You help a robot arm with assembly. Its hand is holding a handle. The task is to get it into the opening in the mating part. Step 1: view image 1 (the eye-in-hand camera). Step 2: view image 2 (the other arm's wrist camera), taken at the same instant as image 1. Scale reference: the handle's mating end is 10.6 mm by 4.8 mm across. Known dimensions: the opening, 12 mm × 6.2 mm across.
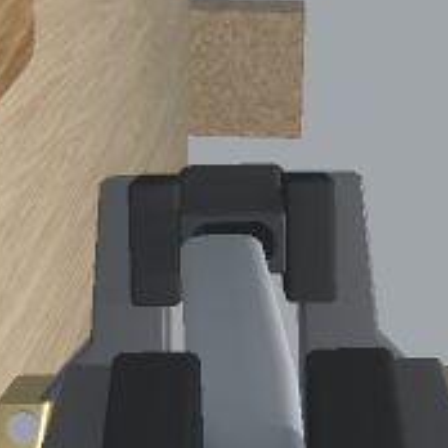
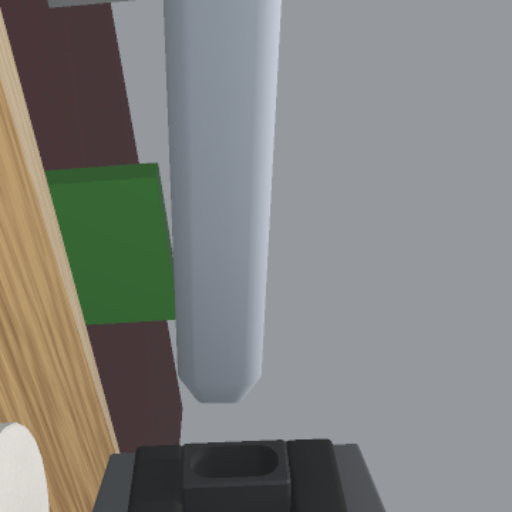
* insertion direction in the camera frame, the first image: [-0.02, -0.16, 0.99]
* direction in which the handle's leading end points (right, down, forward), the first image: [-0.06, -0.24, 0.97]
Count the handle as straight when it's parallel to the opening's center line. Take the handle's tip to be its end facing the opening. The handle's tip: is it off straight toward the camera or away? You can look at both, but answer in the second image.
Away, by 5.0°.
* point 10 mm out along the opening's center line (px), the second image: (232, 402)
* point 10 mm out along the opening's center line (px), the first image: (232, 258)
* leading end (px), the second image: (219, 395)
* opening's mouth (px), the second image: (234, 461)
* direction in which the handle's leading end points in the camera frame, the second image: [-0.01, 0.77, 0.64]
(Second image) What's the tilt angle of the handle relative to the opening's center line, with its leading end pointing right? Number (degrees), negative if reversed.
-2.6
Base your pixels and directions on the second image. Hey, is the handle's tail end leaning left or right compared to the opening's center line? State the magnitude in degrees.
right, 2.6°
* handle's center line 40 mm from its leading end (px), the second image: (221, 90)
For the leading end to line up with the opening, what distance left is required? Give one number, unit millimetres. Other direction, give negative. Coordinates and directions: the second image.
-1.6
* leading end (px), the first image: (220, 245)
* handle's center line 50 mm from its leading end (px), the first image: (242, 389)
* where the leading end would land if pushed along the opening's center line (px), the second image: (222, 452)
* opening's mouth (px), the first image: (232, 244)
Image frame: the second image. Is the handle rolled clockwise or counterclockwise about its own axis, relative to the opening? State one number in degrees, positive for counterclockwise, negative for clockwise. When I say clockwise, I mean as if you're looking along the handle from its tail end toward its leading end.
0.0
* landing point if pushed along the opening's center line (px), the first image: (220, 231)
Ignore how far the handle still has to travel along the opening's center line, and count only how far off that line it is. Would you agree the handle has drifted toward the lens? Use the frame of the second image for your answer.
No
